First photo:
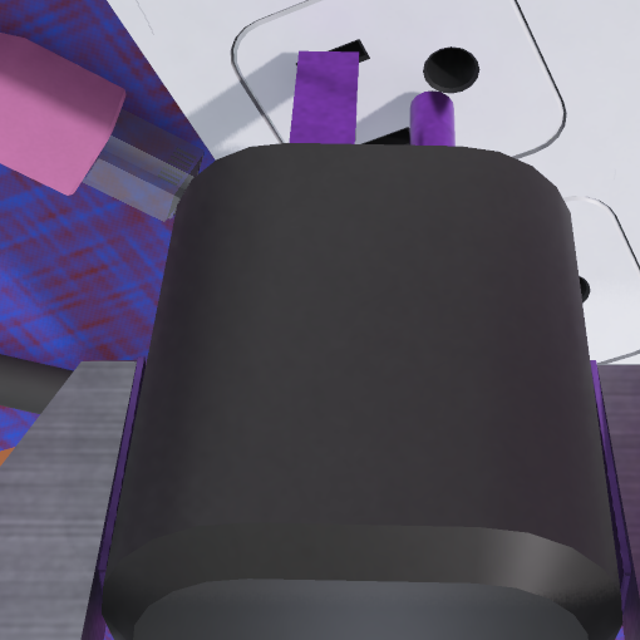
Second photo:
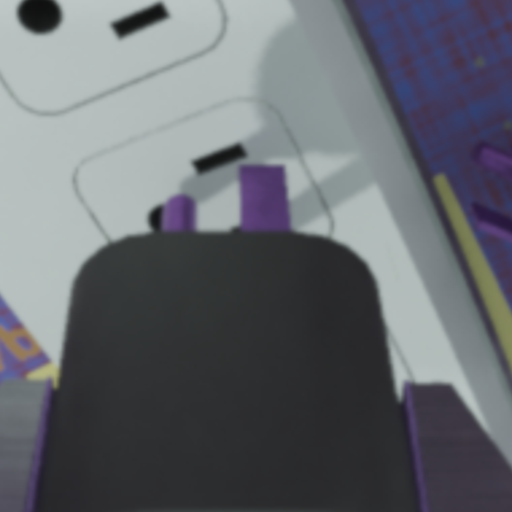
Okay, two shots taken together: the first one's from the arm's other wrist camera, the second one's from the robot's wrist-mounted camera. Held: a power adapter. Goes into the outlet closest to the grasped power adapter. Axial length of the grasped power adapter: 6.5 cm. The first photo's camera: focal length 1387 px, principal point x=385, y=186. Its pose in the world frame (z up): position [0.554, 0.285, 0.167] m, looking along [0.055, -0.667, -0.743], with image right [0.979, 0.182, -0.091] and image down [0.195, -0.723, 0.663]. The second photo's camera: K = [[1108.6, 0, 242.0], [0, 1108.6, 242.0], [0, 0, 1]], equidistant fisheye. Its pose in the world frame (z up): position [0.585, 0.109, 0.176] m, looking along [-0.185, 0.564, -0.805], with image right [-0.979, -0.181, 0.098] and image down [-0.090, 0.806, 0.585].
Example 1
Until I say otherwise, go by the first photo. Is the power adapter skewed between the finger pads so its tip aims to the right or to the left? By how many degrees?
1.0° right

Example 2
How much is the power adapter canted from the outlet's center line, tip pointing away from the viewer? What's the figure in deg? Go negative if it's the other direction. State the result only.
-1.1

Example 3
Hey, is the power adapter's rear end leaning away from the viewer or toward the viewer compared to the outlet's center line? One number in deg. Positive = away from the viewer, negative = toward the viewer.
1.1

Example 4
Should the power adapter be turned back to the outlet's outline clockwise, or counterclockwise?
counterclockwise

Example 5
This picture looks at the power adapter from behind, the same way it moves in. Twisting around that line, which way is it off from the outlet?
Clockwise.

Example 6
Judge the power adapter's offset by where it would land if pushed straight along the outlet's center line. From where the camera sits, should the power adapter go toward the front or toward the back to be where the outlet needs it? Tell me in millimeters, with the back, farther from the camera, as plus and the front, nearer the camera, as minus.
-1.0 mm

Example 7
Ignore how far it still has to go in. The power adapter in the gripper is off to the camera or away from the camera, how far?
Away from the camera, 1.0 mm.
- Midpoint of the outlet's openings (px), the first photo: x=401, y=89
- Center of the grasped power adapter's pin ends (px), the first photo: x=377, y=104
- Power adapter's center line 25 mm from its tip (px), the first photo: x=372, y=265
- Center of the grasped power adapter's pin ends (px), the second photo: x=223, y=205
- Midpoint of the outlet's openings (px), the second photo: x=205, y=205
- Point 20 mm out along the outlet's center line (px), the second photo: x=202, y=300
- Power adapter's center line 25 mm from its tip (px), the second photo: x=225, y=326
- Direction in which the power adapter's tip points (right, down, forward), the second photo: [-0.02, -0.61, 0.80]
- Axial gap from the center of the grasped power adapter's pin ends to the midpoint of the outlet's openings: 1.4 mm
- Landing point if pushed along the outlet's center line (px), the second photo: x=223, y=199
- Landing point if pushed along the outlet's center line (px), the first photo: x=377, y=96
